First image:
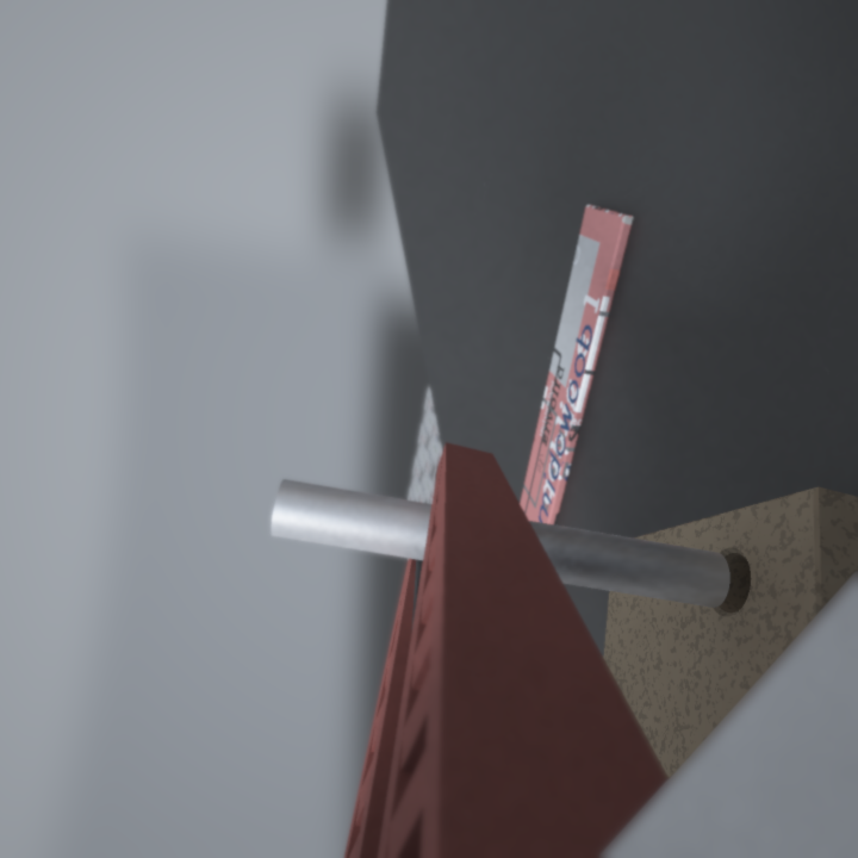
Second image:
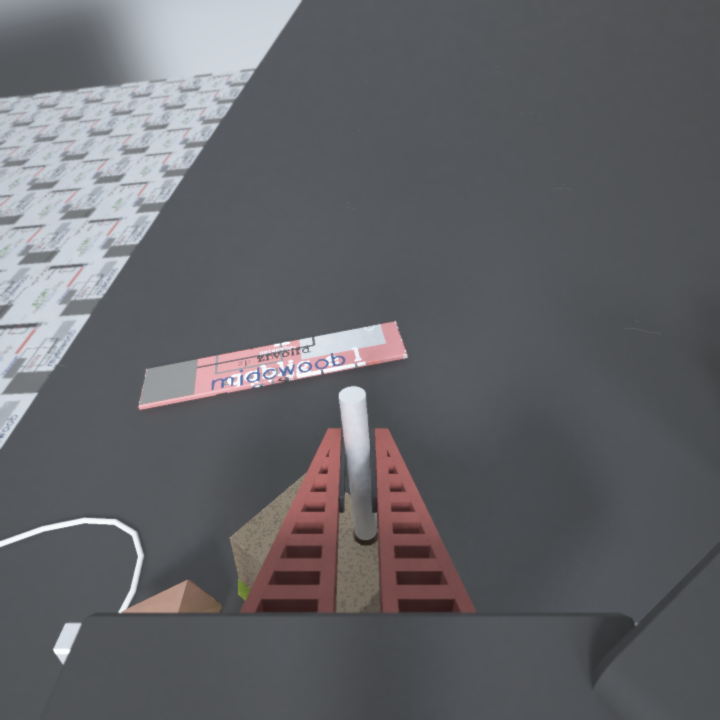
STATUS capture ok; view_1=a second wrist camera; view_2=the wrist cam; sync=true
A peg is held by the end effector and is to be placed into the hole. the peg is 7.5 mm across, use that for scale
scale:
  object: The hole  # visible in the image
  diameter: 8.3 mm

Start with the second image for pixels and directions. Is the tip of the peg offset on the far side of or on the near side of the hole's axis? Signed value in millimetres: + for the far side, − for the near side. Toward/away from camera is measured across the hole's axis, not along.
0
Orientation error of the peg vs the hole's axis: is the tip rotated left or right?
right
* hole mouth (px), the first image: [727, 581]
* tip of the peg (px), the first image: [713, 579]
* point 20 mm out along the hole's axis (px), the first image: [592, 550]
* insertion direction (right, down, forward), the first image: [0.97, 0.23, 0.11]
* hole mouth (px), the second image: [366, 534]
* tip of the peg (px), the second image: [365, 530]
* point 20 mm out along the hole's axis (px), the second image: [366, 495]
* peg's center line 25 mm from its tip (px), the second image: [360, 481]
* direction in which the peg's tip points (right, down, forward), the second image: [0.07, 0.82, 0.57]
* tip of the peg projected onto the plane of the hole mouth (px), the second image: [365, 534]
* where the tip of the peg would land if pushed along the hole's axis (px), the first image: [727, 582]
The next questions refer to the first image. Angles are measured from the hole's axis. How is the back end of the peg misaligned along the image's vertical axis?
Tilted down
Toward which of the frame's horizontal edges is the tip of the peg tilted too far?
Toward the top edge
